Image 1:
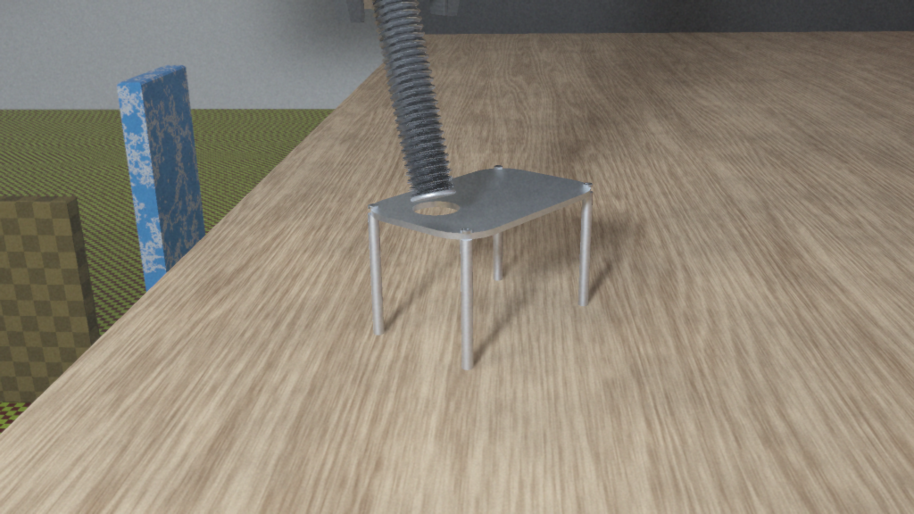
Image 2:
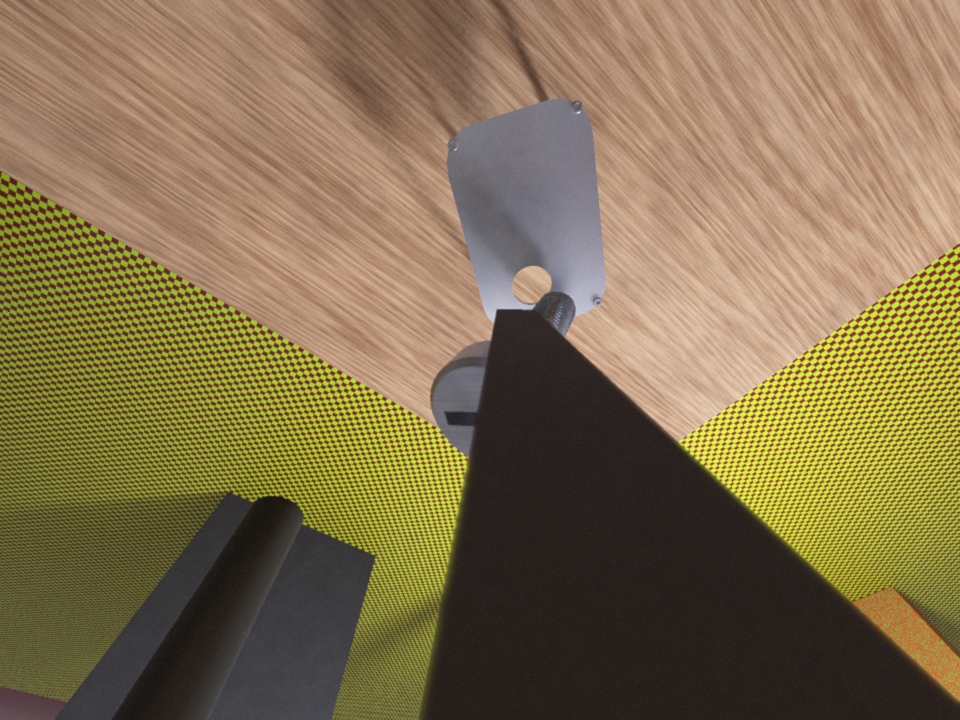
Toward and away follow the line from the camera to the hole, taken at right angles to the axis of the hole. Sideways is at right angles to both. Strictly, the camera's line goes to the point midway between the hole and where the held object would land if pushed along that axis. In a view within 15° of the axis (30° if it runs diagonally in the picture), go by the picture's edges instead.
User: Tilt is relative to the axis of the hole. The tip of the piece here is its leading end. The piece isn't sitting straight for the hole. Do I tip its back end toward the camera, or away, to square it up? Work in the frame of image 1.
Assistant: Toward
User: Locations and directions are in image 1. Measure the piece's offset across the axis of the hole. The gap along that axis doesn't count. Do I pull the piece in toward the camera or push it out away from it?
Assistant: Push it out away from the camera, 15 mm.
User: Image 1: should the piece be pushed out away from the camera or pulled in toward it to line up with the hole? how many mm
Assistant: pushed out away from the camera, 15 mm
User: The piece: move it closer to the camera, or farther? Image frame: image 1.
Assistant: Farther
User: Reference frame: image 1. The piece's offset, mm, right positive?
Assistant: -1 mm
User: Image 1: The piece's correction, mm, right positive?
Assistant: 1 mm
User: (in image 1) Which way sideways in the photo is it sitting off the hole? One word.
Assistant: left
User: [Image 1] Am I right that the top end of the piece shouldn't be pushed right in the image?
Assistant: No
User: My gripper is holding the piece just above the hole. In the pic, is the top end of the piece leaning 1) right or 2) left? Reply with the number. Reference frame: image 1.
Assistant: 2
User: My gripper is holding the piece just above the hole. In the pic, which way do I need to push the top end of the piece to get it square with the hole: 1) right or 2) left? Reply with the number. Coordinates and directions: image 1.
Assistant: 1
